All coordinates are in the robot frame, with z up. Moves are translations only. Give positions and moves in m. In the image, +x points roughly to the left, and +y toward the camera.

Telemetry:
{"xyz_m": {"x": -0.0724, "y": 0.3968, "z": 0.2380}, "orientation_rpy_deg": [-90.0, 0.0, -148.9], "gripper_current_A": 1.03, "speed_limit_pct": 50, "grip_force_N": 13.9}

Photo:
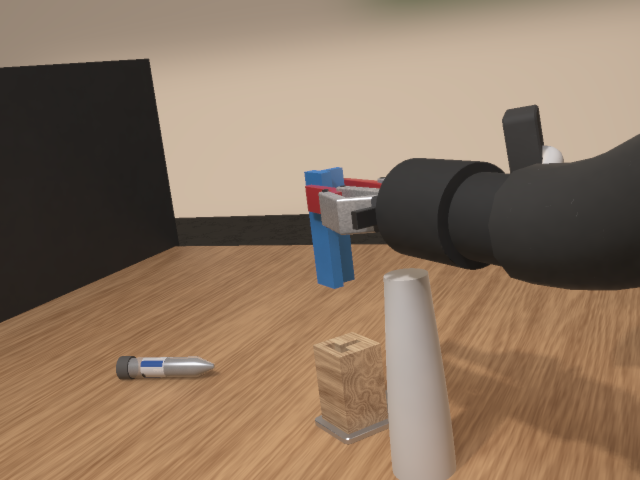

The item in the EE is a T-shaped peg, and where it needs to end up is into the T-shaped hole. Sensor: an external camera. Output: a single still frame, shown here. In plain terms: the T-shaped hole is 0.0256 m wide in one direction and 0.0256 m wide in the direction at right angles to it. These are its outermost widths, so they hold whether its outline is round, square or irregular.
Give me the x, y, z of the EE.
{"x": -0.0724, "y": 0.3968, "z": 0.2380}
